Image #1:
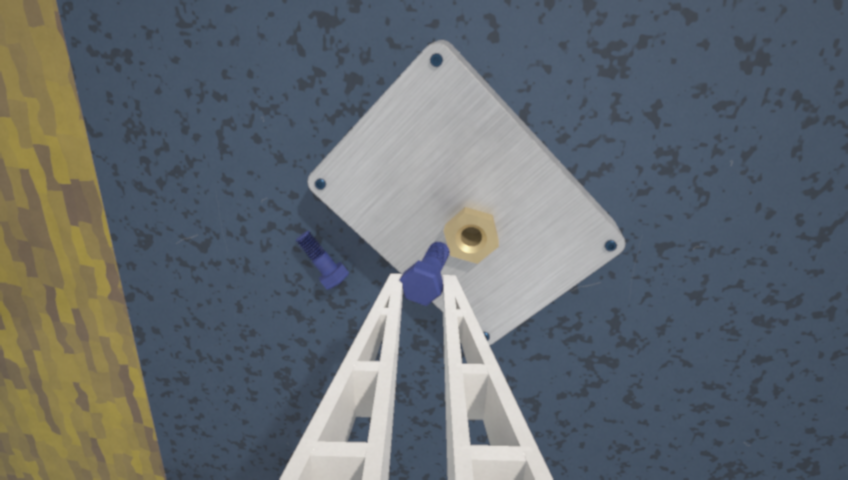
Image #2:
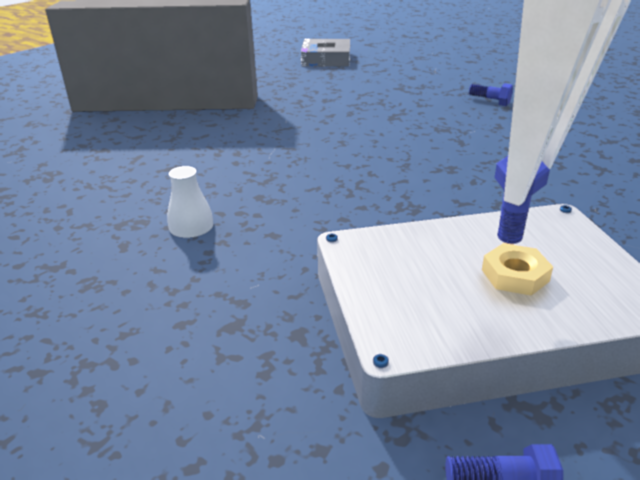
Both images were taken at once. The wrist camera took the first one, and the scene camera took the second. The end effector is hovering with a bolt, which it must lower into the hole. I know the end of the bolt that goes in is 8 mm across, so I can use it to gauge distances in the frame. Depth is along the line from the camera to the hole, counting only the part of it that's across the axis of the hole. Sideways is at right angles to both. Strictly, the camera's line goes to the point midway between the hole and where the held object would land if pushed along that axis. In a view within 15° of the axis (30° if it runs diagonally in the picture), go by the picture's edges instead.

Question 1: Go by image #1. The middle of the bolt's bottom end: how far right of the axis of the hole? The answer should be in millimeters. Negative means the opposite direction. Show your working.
Tip at (439, 250), hole at (471, 238)
Gap along the axis ≈ 14.9 mm
Pushed straight in, it lands at (443, 233)
Its miss has a component of 28.0 px left
Scale that way ≈ 2.57 px/mm
Offset = 28.0 / 2.57 = 10.9 mm
So: -10.9
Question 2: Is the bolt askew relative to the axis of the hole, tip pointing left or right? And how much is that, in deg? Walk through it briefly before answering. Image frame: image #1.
Tip at (439, 250)
20 mm back along its center line: (424, 278)
If it were straight, that would be at (432, 277)
The difference has a component of 7.8 px left
At about 3.05 px/mm, that's 7.8 / 3.05 = 2.6 mm
Its tail end leans asin(2.6 / 20) = 7° that way, so its tip points right
So: 7° right
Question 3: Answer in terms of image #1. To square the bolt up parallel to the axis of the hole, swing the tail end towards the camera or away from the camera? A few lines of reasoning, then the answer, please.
If it were straight, the bolt would be seen about 27° from end-on
It's seen about 31° from end-on
Its tail end leans 31 - 27 = 4° away from the camera, so its tip points towards the camera
So: towards
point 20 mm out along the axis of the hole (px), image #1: (468, 262)
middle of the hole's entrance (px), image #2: (518, 260)
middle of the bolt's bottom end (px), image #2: (509, 236)
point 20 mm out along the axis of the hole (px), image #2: (528, 208)
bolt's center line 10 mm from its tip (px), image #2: (514, 211)
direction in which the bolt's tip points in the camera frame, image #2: [0.07, 0.76, 0.65]
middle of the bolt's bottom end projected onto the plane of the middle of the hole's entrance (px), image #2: (502, 275)
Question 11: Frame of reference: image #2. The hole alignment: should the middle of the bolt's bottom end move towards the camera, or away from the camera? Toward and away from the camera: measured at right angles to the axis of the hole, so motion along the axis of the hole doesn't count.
away
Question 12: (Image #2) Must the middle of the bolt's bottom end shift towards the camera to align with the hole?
no
